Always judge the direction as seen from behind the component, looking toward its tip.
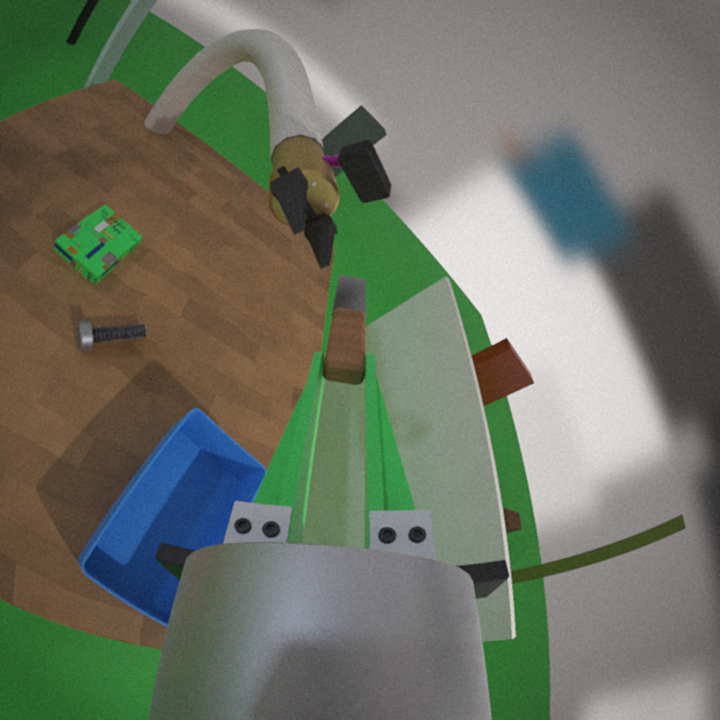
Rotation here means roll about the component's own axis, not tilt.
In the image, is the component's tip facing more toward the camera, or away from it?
away

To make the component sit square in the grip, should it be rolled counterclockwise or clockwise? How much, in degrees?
9° counterclockwise
